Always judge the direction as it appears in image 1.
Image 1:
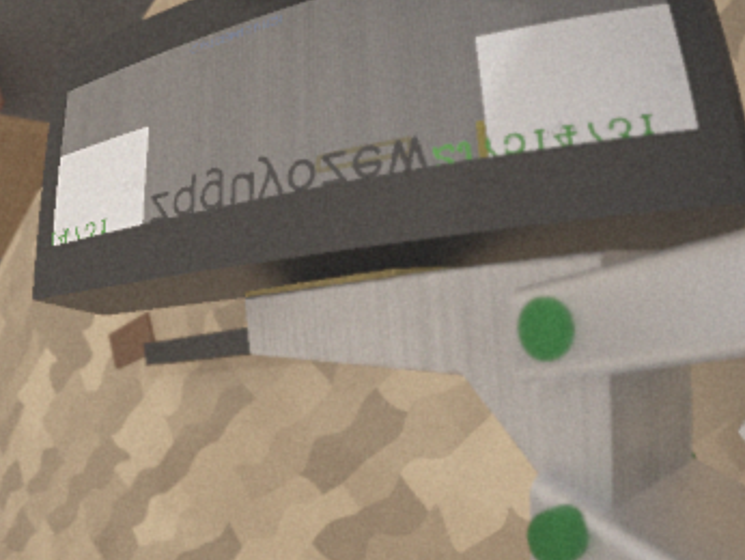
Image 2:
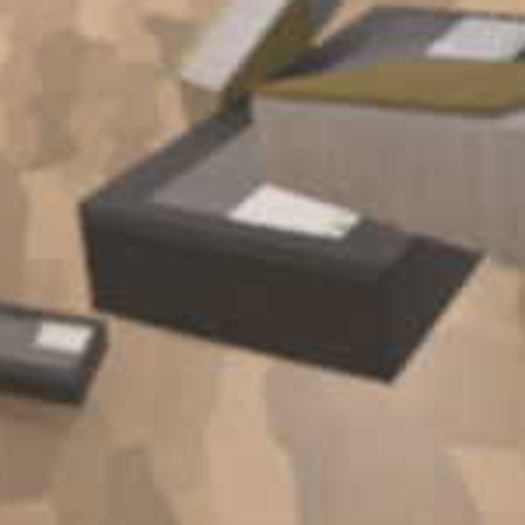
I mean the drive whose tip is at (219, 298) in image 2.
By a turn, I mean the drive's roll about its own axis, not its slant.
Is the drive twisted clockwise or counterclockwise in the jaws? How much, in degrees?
12° clockwise

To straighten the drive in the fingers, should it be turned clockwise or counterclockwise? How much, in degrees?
12° counterclockwise
